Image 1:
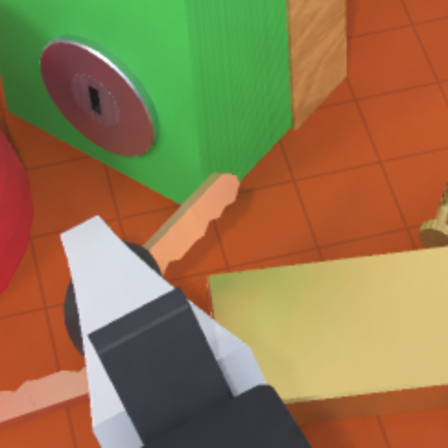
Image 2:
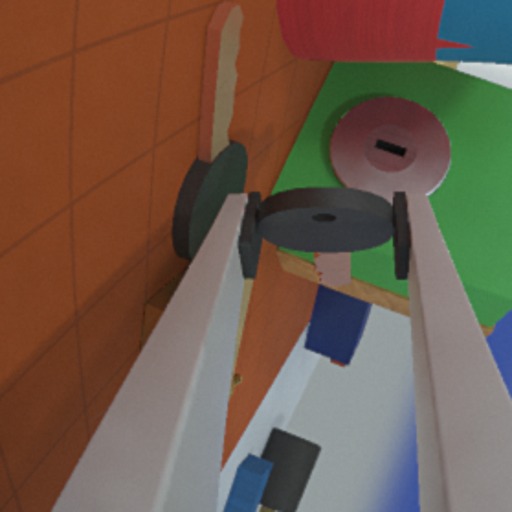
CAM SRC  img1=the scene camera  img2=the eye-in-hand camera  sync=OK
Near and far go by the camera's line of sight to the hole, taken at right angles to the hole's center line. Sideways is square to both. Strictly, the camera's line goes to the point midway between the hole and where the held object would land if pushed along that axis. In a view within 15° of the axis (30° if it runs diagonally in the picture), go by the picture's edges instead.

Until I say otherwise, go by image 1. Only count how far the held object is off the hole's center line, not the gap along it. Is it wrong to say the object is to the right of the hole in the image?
No

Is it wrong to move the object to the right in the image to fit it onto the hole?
Yes

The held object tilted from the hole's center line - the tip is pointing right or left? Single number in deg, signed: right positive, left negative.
0

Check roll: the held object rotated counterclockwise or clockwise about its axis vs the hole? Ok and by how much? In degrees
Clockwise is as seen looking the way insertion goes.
21° counterclockwise

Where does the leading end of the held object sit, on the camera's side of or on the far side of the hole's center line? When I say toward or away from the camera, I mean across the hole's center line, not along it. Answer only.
camera's side

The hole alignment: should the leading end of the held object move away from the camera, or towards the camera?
away
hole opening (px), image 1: (95, 100)
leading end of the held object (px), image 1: (233, 178)
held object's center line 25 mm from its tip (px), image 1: (159, 256)
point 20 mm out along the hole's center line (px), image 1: (35, 157)
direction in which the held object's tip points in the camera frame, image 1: [0.61, -0.59, 0.53]
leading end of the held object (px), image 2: (334, 280)
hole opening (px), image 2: (390, 148)
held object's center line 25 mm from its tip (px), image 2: (329, 247)
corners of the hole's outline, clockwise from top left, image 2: (377, 138), (407, 148), (403, 157), (374, 147)
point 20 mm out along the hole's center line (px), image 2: (394, 107)
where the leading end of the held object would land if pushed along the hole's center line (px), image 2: (334, 282)
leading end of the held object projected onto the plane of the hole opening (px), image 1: (236, 175)
